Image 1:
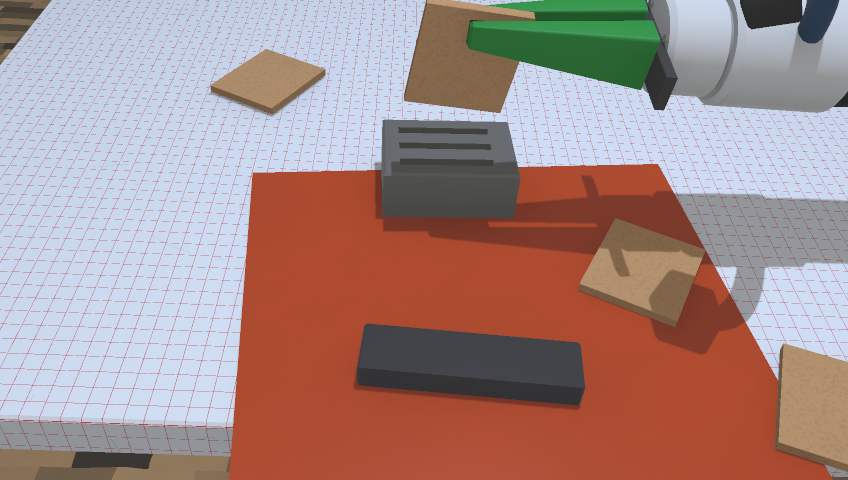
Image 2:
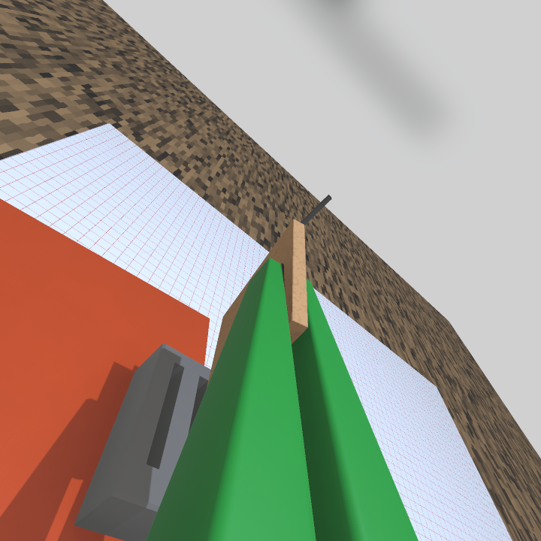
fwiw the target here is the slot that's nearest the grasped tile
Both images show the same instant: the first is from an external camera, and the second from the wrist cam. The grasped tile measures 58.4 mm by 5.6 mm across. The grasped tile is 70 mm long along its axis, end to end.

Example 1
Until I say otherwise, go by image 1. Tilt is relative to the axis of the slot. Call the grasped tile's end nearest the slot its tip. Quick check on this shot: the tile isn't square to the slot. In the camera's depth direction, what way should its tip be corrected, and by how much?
Toward the camera, 11°

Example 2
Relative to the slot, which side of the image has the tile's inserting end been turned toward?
Left
